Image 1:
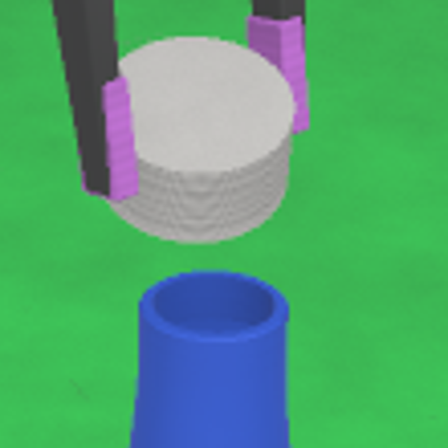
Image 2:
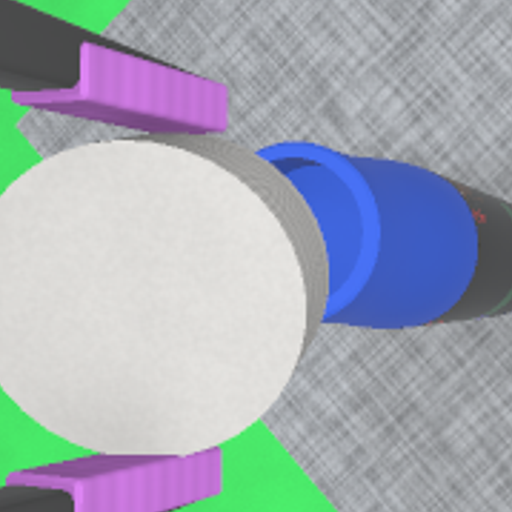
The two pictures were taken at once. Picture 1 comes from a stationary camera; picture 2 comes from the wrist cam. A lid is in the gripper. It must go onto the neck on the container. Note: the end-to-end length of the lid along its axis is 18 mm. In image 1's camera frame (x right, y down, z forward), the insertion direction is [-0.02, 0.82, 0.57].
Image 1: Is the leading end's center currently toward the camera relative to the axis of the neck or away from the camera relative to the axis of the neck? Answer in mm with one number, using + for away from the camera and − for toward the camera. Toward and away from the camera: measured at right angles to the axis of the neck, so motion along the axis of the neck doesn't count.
-5

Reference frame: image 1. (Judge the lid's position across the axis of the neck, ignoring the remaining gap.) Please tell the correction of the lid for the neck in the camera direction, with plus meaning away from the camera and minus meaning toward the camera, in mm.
+5 mm

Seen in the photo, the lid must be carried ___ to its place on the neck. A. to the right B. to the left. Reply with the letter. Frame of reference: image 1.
A

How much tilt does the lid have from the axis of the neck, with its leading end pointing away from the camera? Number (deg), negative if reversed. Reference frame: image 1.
20

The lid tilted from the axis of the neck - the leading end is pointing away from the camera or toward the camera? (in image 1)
away

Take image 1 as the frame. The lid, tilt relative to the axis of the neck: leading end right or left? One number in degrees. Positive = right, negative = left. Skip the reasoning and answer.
-2

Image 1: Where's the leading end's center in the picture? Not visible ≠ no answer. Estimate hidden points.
[192, 174]

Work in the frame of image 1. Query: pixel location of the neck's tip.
[213, 303]

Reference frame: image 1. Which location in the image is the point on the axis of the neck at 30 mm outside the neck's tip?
[217, 163]

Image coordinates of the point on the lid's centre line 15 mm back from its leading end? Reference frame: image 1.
[196, 116]

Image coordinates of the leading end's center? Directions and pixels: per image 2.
[187, 272]

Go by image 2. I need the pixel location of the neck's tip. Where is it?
[291, 233]

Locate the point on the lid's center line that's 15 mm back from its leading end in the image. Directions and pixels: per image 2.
[148, 299]

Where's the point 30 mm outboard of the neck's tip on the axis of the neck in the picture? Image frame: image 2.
[185, 219]

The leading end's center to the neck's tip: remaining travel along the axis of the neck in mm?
30 mm

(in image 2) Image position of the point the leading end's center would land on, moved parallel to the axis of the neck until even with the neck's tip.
[291, 275]

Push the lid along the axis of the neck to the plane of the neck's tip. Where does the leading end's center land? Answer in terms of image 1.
[189, 314]
